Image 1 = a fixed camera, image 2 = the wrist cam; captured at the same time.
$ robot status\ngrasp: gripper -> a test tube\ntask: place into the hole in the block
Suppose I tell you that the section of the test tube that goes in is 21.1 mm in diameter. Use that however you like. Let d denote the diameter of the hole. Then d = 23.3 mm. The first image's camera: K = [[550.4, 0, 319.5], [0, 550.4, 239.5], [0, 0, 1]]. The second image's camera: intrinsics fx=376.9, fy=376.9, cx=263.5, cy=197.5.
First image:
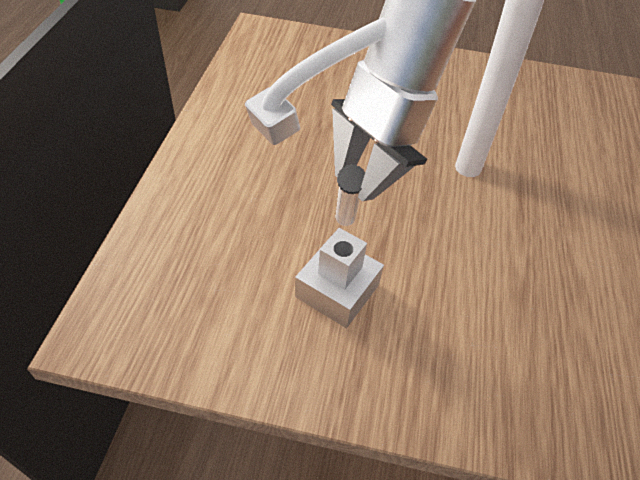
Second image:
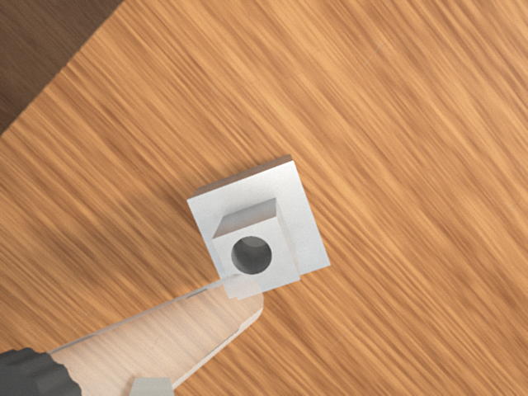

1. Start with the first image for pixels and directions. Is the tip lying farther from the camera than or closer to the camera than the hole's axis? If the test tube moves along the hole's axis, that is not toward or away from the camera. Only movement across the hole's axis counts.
closer
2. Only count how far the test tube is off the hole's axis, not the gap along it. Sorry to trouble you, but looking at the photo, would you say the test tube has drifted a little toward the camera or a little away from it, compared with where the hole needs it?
toward
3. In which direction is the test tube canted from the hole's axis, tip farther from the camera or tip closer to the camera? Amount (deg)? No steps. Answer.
22 degrees farther
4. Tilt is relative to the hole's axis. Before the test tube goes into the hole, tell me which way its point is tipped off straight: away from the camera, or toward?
Away
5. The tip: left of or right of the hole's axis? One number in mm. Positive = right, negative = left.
-2
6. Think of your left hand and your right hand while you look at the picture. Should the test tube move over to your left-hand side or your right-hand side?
It should move over to the right-hand side.
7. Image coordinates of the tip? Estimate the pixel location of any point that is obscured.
[345, 216]
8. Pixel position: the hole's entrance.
[343, 248]
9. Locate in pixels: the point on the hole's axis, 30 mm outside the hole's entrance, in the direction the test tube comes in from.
[345, 232]
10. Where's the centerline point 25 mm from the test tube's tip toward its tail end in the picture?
[347, 208]
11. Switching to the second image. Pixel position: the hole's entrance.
[251, 255]
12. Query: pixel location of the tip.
[240, 299]
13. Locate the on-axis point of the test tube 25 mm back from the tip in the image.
[213, 315]
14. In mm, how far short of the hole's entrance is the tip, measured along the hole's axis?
59 mm
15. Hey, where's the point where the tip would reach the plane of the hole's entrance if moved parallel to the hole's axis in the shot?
[249, 248]
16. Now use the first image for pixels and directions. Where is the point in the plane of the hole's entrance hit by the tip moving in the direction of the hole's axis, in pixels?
[341, 251]
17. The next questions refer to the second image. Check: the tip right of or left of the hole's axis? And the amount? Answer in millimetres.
2 mm left
